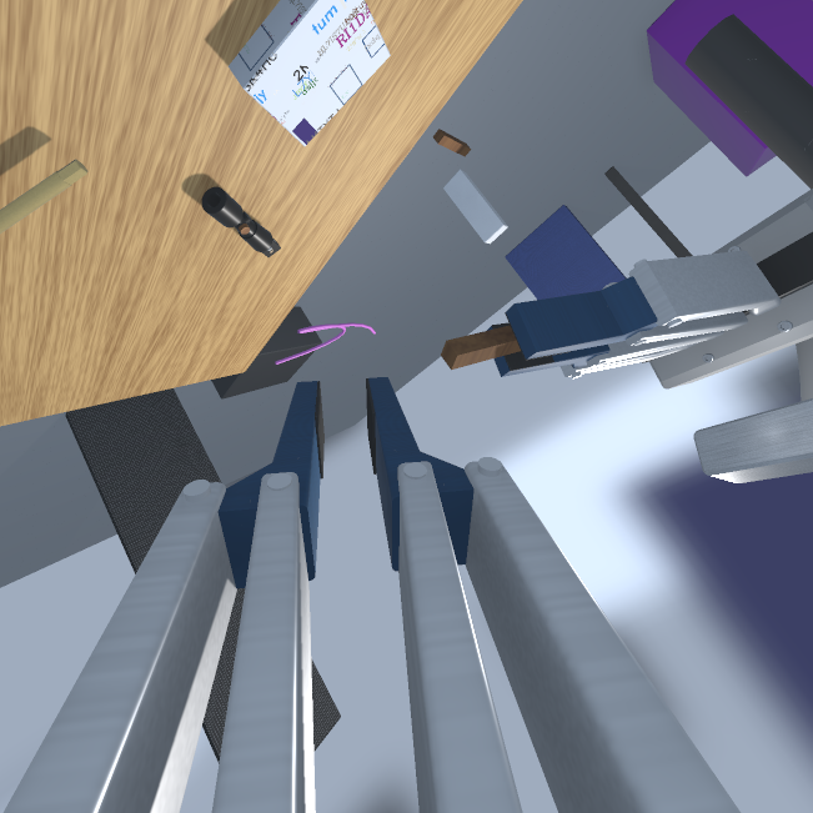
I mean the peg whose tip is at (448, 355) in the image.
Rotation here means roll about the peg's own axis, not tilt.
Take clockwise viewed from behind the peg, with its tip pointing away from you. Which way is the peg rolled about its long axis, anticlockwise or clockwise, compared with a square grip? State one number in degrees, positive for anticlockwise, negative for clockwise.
-18
